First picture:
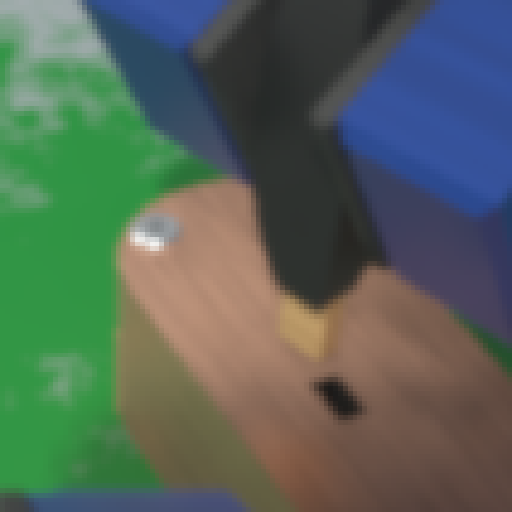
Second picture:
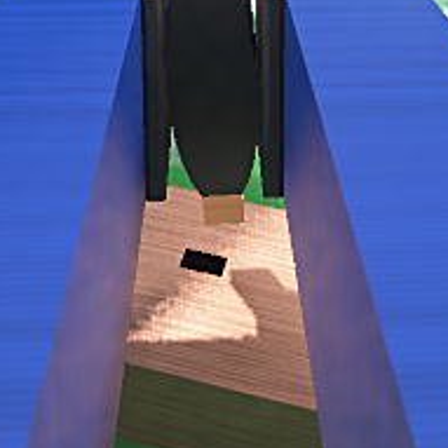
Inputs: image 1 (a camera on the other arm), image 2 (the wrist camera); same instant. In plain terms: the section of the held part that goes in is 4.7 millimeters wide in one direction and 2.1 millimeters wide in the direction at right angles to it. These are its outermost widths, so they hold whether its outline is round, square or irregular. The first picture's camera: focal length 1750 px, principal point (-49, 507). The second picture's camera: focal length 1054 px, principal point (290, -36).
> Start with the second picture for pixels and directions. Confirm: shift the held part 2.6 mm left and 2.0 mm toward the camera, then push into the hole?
Not yet. Tilt the held part's top 2 degrees right and 2 degrees toward the camera, pivoting on its bottom. Turn it 17 degrees clockwise, as seen from its top. Then make that move, and push it straight in.
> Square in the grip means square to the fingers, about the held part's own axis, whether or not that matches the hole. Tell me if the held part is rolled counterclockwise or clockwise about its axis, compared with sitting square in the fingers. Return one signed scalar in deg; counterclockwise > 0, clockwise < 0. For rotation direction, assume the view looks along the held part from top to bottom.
0
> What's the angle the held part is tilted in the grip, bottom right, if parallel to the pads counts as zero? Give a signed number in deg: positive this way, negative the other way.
3
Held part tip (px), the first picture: (307, 342)
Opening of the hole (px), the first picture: (338, 397)
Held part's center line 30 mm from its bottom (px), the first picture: (349, 50)
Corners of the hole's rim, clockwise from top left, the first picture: (308, 382), (336, 373), (369, 412), (341, 422)
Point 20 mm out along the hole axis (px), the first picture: (367, 216)
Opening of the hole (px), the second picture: (203, 262)
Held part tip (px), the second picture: (224, 217)
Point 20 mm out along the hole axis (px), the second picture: (199, 153)
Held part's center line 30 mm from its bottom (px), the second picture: (209, 25)
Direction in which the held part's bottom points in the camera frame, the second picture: [0.01, 0.79, 0.61]
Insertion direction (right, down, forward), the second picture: [-0.03, 0.77, 0.64]
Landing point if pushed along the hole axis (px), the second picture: (225, 247)
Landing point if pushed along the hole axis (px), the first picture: (300, 393)
